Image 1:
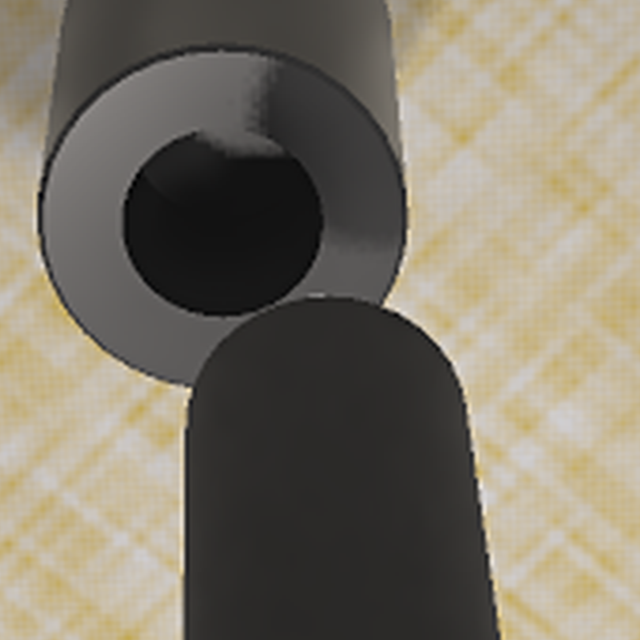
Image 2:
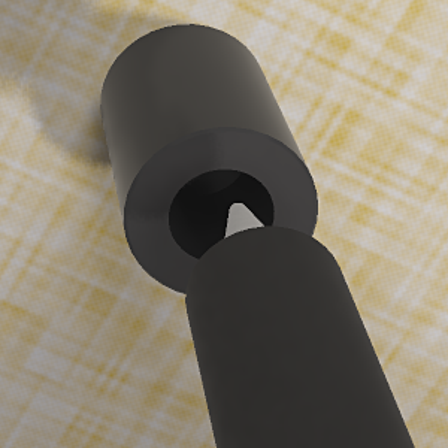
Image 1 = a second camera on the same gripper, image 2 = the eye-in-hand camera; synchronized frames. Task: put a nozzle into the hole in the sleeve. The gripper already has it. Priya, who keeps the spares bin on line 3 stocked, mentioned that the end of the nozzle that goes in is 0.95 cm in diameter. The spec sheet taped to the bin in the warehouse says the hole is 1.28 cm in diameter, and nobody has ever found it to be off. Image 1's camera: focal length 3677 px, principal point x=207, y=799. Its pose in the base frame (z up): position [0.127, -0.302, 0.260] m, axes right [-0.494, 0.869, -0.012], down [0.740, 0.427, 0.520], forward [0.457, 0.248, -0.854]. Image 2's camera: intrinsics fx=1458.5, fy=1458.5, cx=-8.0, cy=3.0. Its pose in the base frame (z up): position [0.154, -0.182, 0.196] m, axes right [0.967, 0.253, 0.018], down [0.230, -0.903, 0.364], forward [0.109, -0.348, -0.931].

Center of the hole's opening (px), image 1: x=222, y=224
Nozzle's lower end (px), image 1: x=318, y=307
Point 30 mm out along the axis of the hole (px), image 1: x=218, y=430
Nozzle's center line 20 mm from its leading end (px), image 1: x=327, y=444
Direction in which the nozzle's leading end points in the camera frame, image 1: [0.00, -0.50, 0.86]
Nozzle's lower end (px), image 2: x=237, y=210
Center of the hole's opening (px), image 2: x=221, y=216
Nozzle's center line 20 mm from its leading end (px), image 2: x=268, y=308
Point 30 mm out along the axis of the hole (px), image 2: x=270, y=365
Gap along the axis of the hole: 9.4 mm
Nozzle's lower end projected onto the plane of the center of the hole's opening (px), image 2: x=224, y=170
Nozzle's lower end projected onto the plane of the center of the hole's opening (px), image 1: x=316, y=247
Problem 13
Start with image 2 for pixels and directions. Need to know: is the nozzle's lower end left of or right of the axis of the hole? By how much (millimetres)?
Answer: 2.0 mm right
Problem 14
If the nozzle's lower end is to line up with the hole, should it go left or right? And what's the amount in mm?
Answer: 2.0 mm left
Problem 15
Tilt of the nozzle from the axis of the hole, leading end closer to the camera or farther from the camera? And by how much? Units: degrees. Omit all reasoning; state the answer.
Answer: 0.8° farther
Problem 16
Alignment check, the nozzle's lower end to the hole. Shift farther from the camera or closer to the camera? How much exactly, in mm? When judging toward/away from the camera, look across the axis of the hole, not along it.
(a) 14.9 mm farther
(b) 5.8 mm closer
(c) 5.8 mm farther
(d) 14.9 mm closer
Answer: c
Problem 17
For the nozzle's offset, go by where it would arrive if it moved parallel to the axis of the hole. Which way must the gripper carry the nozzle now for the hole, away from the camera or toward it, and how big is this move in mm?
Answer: Away from the camera, 5.8 mm.
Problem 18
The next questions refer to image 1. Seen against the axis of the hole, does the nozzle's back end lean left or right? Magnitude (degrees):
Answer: 0.7° right
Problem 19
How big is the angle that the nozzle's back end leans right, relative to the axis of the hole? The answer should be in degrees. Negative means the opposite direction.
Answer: 0.7
